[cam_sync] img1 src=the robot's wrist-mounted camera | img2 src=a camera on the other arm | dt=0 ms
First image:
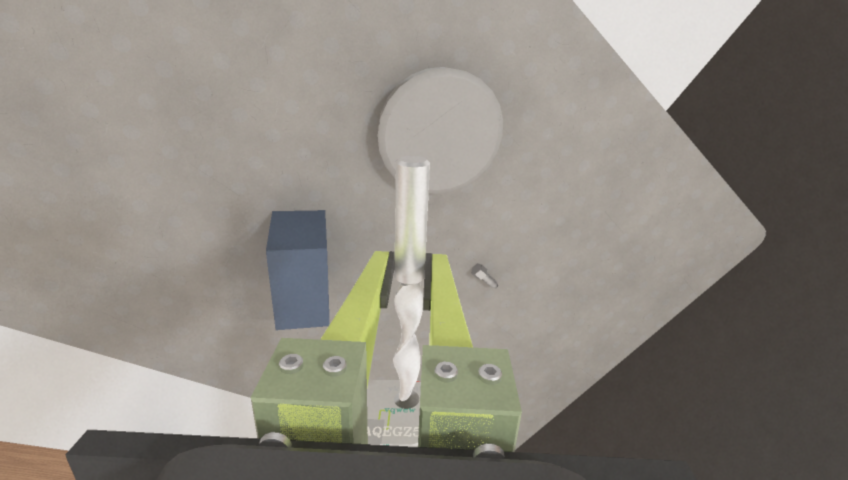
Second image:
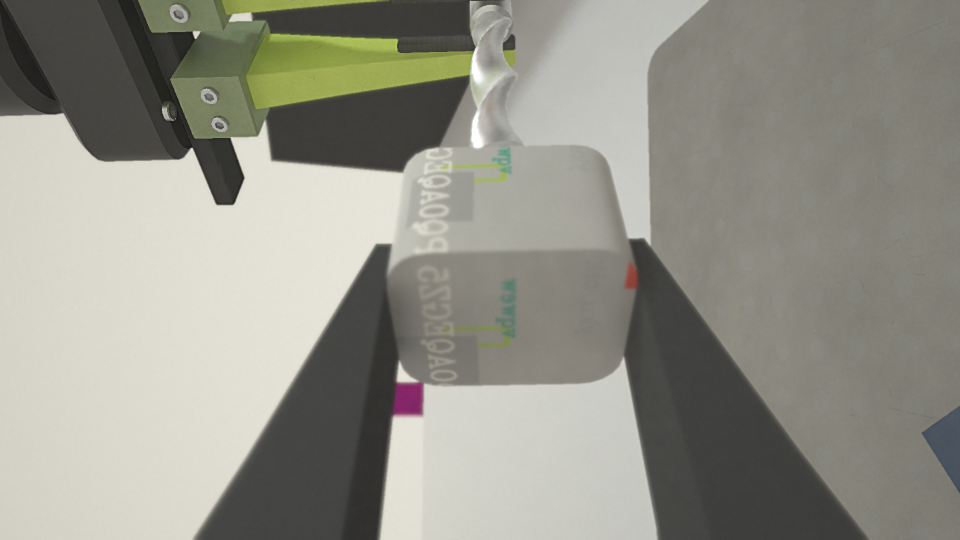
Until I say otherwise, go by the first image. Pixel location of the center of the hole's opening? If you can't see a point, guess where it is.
(406, 399)

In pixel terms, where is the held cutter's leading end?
(405, 391)

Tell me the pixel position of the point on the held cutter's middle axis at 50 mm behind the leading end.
(409, 281)

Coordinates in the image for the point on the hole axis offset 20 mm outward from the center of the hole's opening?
(405, 361)

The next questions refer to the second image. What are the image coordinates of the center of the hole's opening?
(539, 187)

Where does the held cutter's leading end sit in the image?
(497, 152)

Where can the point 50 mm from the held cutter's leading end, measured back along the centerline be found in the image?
(491, 30)

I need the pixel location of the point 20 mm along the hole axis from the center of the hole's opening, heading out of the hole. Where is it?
(532, 127)

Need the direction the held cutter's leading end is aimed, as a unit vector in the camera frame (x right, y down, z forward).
[0.02, 0.71, -0.70]

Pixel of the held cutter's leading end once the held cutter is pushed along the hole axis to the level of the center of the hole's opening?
(498, 187)

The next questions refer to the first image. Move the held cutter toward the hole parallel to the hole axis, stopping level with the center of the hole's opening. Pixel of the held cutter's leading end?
(406, 412)

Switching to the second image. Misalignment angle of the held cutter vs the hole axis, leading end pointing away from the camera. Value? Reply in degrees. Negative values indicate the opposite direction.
2.7

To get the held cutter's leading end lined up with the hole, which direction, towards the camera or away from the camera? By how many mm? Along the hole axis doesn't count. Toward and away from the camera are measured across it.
Away, 0.8 mm

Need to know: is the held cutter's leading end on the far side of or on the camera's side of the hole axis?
Camera's side

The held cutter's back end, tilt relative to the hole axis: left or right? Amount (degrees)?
Left, 0.4°

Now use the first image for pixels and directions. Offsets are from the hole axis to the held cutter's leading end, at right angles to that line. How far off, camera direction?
7.1 mm too close to the camera.

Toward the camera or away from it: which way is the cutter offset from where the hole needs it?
Toward
